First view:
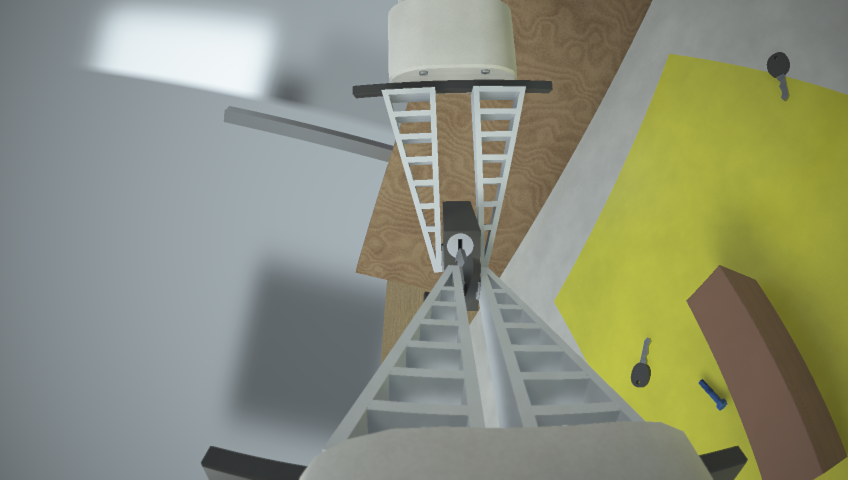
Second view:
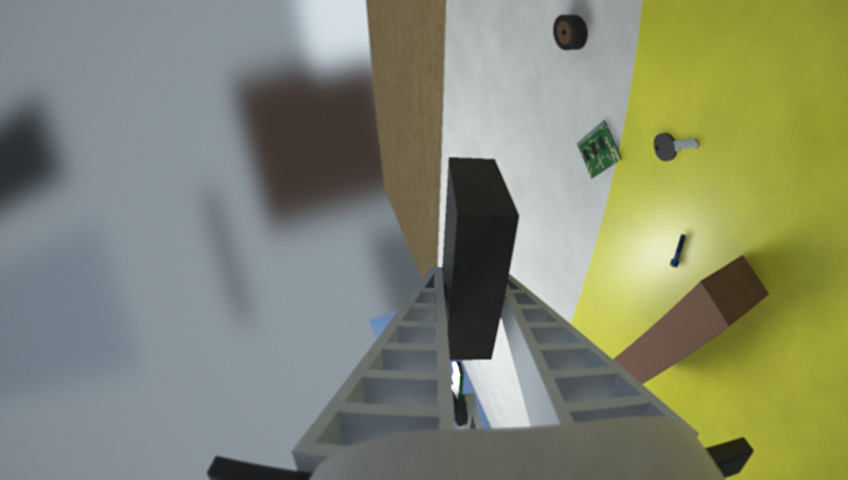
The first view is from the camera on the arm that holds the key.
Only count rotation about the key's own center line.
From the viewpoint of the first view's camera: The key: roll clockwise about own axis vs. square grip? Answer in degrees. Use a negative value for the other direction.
+14
